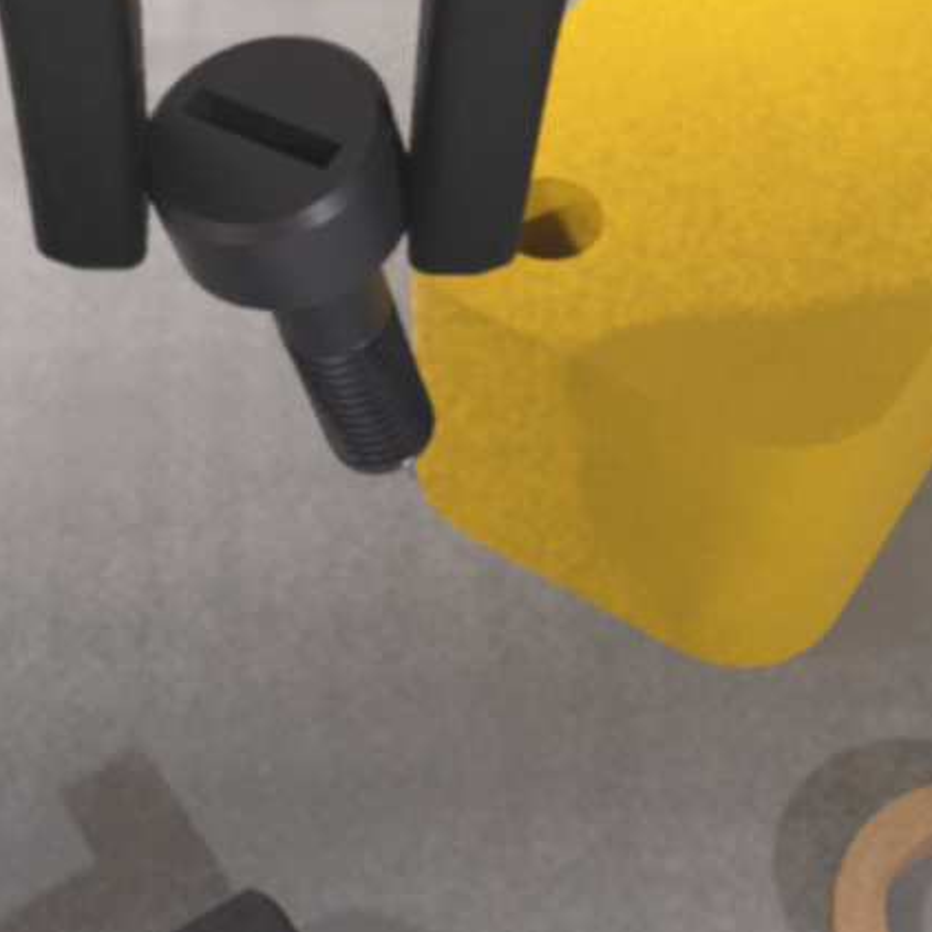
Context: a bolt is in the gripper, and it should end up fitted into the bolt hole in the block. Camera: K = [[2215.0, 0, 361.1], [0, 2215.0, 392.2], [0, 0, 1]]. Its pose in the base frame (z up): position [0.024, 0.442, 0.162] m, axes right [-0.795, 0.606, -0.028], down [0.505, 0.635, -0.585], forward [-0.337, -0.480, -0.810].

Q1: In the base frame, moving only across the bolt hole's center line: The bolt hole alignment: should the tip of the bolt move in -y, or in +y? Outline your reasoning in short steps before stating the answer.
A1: Move right ≈ 12.0 mm, along [-0.77, 0.64, 0.00]
Move away from the camera ≈ 21.1 mm, along [-0.64, -0.77, 0.00]
y: 12.0 × 0.64 + 21.1 × -0.77 = -8.6 mm
So: -y
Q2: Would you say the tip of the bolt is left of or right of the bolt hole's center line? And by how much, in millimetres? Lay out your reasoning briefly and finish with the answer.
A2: Tip at (382, 428), bolt hole at (549, 218)
Gap along the axis ≈ 1.8 mm
Pushed straight in, it lands at (382, 443)
Its miss has a component of 162.3 px left
Scale that way ≈ 13.57 px/mm
Offset = 162.3 / 13.57 = 12.0 mm
So: Left, 12.0 mm
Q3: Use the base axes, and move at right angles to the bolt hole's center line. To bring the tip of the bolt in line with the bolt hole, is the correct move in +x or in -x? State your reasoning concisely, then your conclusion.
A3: Move right ≈ 12.0 mm, along [-0.77, 0.64, 0.00]
Move away from the camera ≈ 21.1 mm, along [-0.64, -0.77, 0.00]
x: 12.0 × -0.77 + 21.1 × -0.64 = -22.7 mm
So: -x
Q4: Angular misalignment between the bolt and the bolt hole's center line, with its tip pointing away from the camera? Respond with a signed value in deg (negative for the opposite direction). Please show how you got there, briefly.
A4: Tip at (382, 428)
30 mm back along its center line: (279, 174)
If it were straight, that would be at (371, 140)
The difference has a component of 28.5 px toward the camera
At about 12.65 px/mm, that's 28.5 / 12.65 = 2.3 mm
Its rear end leans asin(2.3 / 30) = 4° that way, so its tip points away from the camera
So: 4
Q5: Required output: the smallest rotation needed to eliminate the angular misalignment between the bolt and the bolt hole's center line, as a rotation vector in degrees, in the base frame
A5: [-3, -11, 0]
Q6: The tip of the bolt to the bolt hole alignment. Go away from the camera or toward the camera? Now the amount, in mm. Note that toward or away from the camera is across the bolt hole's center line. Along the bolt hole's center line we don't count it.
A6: Away, 21.1 mm
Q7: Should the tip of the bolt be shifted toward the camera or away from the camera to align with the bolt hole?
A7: Away
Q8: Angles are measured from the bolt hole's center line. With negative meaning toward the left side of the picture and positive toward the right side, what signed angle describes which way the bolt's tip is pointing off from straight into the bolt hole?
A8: +10°
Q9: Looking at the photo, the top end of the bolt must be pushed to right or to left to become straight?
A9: right
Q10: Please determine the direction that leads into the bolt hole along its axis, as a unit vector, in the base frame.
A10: [0.00, 0.00, -1.00]
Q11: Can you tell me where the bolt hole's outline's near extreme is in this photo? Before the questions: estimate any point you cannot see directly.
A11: (549, 260)
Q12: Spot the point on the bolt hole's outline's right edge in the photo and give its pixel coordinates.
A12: (604, 219)
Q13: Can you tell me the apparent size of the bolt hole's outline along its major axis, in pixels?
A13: 110 px
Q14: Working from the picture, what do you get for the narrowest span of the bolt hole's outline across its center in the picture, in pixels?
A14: 83 px
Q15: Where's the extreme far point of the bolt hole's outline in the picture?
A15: (548, 176)
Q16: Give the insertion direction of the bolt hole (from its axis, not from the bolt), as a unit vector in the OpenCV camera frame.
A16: [0.03, 0.59, 0.81]
